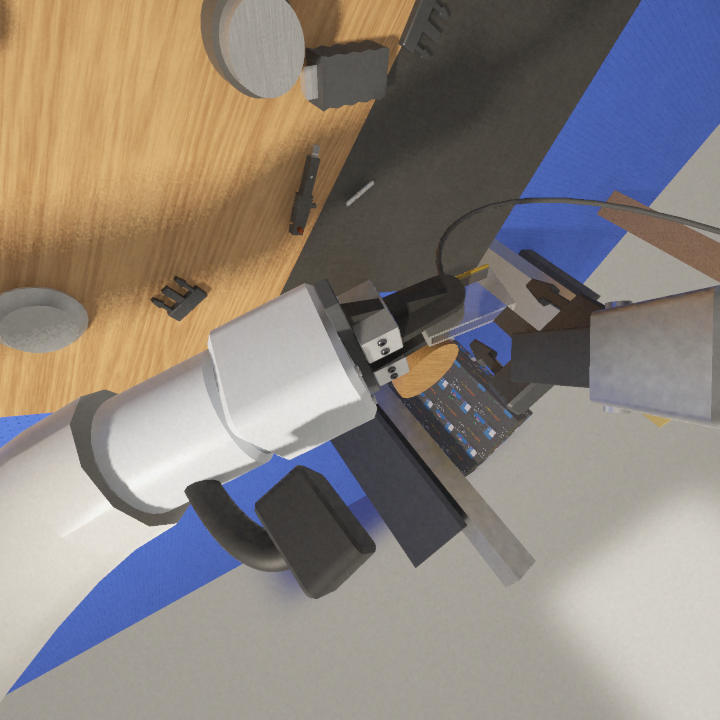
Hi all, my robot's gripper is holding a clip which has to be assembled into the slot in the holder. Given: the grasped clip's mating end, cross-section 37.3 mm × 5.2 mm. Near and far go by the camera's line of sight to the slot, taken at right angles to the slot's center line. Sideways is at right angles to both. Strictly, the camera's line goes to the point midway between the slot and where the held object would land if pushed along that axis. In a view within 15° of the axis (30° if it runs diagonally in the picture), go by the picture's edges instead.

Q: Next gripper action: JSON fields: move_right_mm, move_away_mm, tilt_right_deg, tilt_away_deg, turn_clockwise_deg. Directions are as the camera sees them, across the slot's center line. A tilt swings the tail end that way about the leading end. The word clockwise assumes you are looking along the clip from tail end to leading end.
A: {"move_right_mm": -12.4, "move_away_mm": 13.4, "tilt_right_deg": -9, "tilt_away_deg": 25, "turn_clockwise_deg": 34}
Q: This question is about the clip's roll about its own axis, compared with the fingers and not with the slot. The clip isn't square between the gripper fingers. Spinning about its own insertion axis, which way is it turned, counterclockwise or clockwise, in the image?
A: clockwise
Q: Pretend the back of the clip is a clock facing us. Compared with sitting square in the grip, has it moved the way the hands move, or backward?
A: It has moved the way the hands move, 25°.
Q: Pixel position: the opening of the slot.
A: [471, 325]
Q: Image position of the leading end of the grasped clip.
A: [503, 316]
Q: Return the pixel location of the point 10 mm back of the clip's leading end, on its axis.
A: [517, 328]
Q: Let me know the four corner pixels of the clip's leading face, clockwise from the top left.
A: [532, 277], [540, 285], [476, 351], [468, 345]
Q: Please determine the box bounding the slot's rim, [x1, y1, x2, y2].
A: [431, 305, 512, 344]
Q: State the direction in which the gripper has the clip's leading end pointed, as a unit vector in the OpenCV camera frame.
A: [-0.19, -0.55, 0.82]
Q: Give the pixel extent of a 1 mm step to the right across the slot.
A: 2.4
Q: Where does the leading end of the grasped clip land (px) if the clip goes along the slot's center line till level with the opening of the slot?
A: [490, 296]
